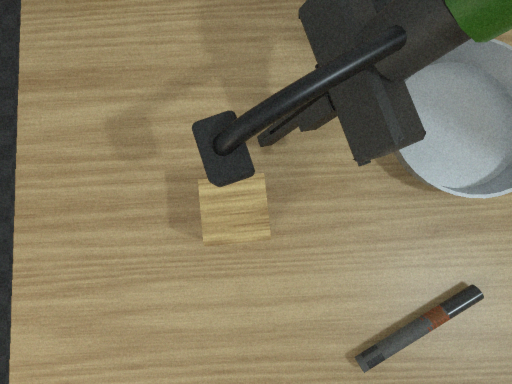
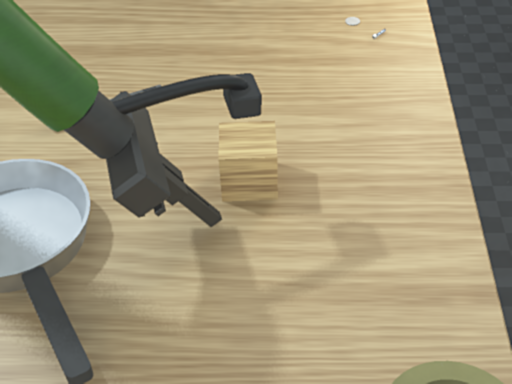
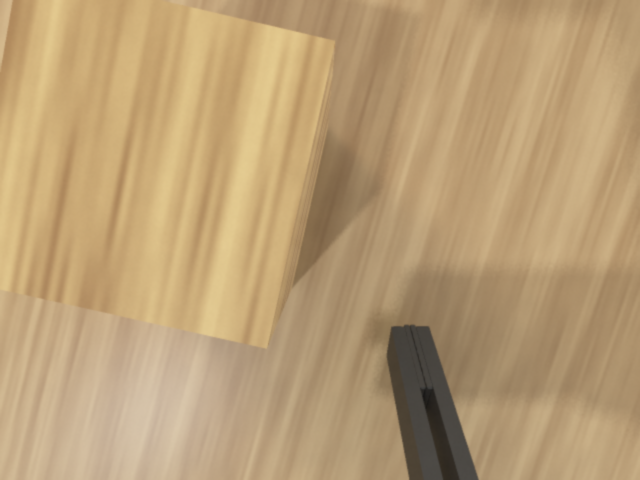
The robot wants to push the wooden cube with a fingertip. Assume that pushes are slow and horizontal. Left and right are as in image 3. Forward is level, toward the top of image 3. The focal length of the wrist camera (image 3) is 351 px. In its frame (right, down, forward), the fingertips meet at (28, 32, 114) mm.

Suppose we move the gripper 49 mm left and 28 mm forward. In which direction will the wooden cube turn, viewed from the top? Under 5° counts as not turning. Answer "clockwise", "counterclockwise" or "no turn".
clockwise

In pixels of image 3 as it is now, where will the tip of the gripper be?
(253, 253)

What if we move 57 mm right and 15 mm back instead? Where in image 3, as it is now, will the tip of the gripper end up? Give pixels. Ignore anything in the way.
(579, 383)
